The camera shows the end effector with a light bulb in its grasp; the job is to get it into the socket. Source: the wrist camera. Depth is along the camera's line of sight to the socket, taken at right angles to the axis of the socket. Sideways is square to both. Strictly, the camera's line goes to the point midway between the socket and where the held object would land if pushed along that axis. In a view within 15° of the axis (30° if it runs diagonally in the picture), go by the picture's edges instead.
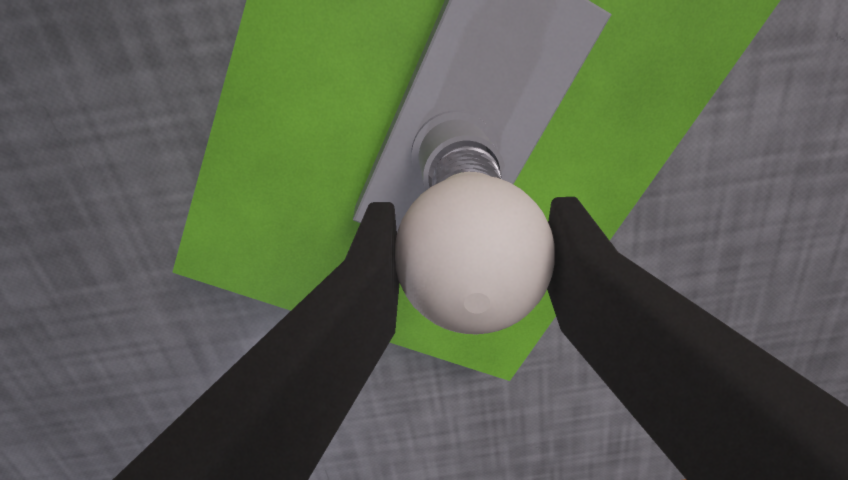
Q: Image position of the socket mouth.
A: [464, 176]

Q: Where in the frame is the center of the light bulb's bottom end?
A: [466, 177]

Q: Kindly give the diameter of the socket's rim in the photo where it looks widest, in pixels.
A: 73 px

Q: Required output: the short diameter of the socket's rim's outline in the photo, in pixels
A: 68 px

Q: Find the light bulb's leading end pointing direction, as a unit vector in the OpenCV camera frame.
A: [0.05, -0.51, 0.86]

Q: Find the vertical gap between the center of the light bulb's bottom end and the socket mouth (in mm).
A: 1.2 mm

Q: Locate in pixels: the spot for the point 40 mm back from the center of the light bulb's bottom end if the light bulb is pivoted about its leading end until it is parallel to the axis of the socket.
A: [504, 254]

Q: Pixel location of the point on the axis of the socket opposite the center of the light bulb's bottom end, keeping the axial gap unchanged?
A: [465, 178]

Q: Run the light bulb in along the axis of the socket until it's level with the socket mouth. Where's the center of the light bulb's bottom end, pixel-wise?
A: [466, 176]

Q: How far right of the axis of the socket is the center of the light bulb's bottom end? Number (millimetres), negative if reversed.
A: 0.4

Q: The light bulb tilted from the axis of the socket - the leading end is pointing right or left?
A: Right
